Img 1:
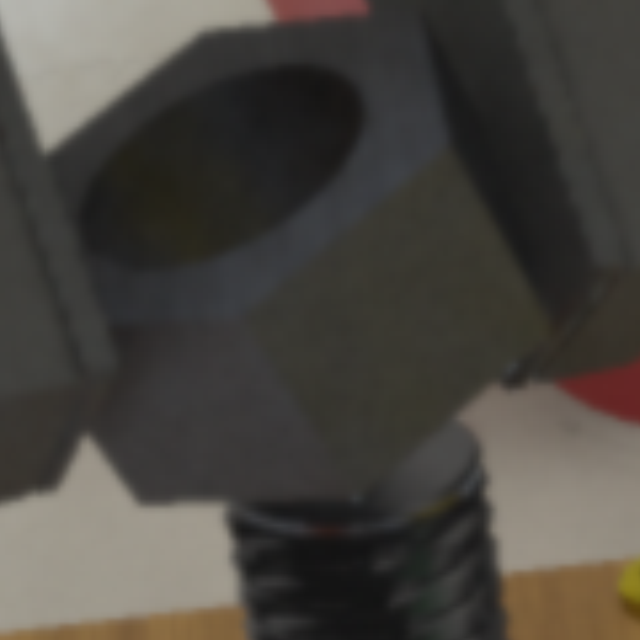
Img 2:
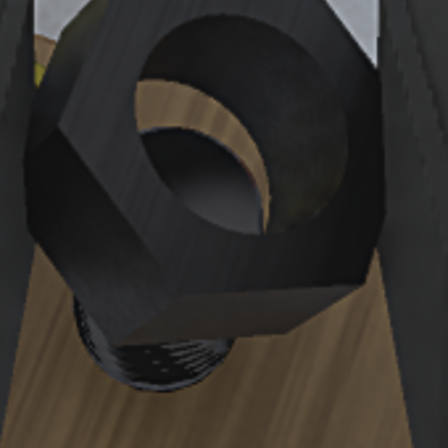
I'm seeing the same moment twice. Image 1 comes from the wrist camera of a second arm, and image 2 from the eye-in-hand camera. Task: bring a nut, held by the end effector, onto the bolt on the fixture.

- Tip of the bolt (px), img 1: (350, 455)
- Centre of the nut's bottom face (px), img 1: (336, 349)
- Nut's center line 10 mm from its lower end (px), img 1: (223, 168)
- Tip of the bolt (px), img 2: (170, 211)
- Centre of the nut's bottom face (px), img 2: (170, 182)
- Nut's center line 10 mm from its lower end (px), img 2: (242, 122)
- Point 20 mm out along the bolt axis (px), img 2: (185, 86)
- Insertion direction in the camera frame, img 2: [-0.06, 0.45, 0.89]
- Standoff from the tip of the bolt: 5.2 mm
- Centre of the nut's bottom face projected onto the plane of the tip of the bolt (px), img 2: (167, 211)
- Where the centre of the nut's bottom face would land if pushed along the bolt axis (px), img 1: (354, 454)
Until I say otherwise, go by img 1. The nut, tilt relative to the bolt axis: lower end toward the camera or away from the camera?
Away
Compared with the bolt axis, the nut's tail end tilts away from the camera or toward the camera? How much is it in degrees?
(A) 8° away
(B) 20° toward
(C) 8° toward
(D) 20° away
C
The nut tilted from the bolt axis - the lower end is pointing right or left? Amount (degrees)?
Right, 20°
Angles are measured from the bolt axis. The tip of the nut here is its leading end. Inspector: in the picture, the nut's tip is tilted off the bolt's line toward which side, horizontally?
Right
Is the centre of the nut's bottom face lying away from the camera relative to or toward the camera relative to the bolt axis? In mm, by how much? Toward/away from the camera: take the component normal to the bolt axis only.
Away, 0.1 mm
